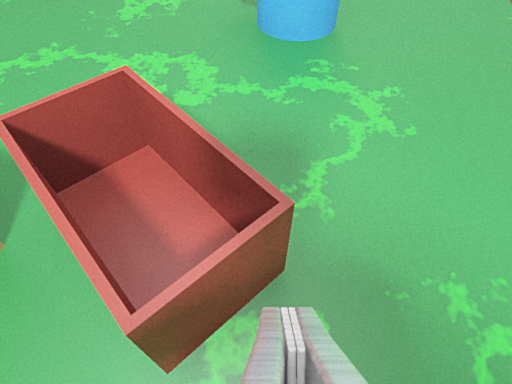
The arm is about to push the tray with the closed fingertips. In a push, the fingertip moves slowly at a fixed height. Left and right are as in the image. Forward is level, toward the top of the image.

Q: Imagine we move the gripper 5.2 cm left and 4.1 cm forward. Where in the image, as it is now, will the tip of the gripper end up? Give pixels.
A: (147, 227)

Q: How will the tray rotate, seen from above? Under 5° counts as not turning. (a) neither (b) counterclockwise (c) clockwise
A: c

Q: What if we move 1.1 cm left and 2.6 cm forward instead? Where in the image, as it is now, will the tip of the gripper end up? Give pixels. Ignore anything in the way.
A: (253, 264)
